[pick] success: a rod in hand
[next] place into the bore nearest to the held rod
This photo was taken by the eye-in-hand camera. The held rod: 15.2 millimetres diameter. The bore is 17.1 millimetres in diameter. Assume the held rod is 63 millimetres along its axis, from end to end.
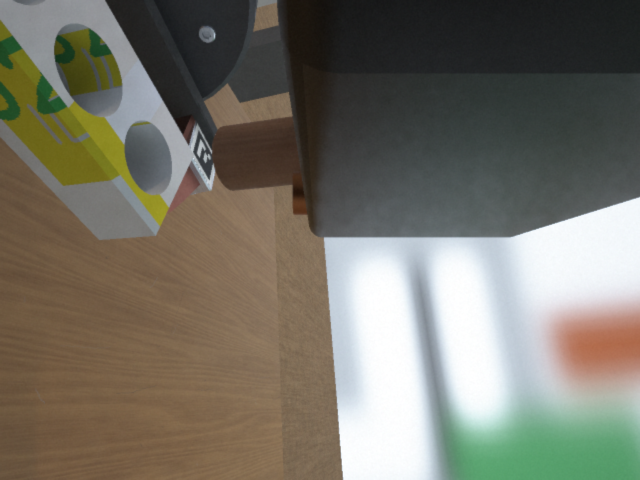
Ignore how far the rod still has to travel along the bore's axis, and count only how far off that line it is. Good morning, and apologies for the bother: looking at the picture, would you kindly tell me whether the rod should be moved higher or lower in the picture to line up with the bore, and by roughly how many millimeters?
Higher, by 2.4 mm
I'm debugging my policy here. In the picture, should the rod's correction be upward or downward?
Upward
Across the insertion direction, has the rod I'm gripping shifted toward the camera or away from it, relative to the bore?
It has shifted away from the camera.
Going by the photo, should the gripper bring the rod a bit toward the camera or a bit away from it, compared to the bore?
A bit toward the camera, 6.7 mm.
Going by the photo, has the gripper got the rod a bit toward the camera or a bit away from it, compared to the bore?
A bit away from the camera, 6.7 mm.
